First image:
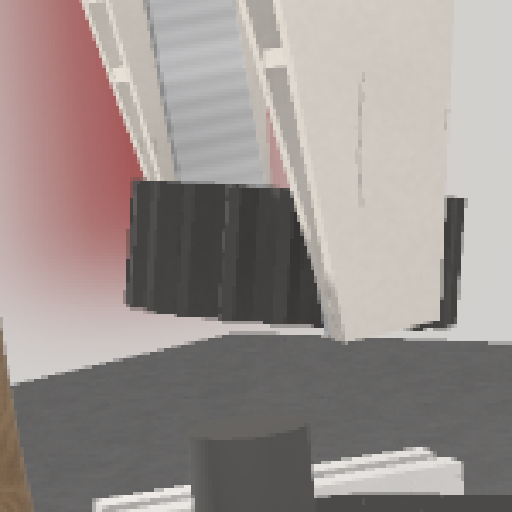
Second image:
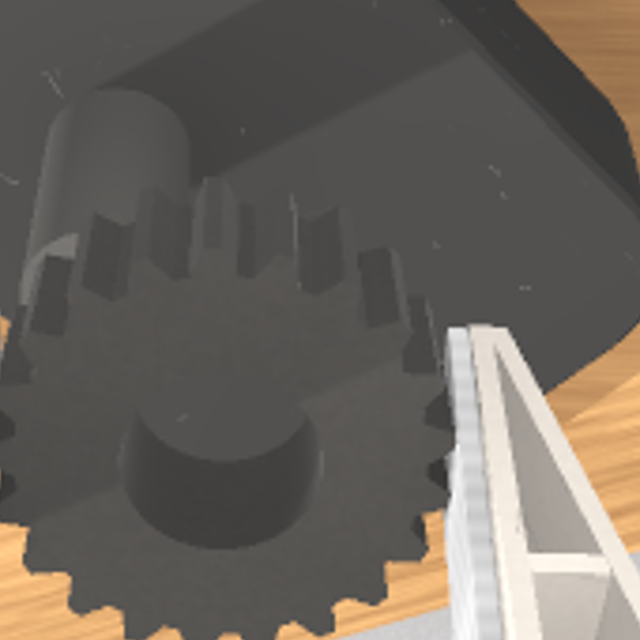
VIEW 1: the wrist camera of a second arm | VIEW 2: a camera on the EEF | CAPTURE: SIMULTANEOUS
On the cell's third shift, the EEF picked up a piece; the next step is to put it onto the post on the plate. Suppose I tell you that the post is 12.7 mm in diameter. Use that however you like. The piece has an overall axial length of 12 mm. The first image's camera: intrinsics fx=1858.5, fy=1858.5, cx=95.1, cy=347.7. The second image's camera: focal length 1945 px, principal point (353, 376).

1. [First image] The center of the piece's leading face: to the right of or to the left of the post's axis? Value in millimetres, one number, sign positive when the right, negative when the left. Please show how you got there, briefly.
Leading end at (289, 314), post at (246, 426)
Gap along the axis ≈ 12.4 mm
Pushed straight on, it lands at (300, 438)
Its miss has a component of 52.6 px to the right
Scale that way ≈ 9.96 px/mm
Offset = 52.6 / 9.96 = 5.3 mm
So: 5.3
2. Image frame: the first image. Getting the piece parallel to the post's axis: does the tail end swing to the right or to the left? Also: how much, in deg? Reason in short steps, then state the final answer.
Leading end at (289, 314)
10 mm back along its center line: (295, 211)
If it were straight, that would be at (279, 211)
The difference has a component of 16.1 px to the right
At about 10.38 px/mm, that's 16.1 / 10.38 = 1.6 mm
Its tail end leans asin(1.6 / 10) = 9° that way, so its leading end points to the left
So: Left, 9°
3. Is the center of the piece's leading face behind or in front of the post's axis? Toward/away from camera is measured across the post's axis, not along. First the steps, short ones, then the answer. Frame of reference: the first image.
The first image: leading end at (289, 314), post at (246, 426)
The second image: leading end at (224, 379), post at (101, 298)
Let g be the gap along the axis, d the offset away from the first image's camera, and s the offset to the right in the first image
s ≈ 5.3 mm
In the first image it looks 10.5 mm out along the axis: 0.98 g + 0.19 d = 10.5
In the second image it looks 9.6 mm across the axis (right is positive): -0.97 d + 0.26 s = 9.6
Solving: g = 12.4 mm, d = -8.5 mm
So: In front
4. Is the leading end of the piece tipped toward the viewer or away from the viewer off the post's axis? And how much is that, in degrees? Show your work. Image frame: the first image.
If it were straight, the piece would be seen about 83° from end-on
It's seen about 86° from end-on
Its tail end leans 86 - 83 = 3° away from the viewer, so its leading end points toward the viewer
So: Toward, 3°
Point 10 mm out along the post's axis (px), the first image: (237, 331)
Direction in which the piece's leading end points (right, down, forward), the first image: [-0.05, 0.99, 0.10]
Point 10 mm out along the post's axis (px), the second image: (91, 375)
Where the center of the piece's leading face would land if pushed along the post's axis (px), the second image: (227, 283)
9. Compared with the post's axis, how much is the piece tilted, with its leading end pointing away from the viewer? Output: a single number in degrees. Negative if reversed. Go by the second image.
9
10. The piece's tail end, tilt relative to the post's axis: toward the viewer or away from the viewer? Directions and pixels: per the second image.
Toward
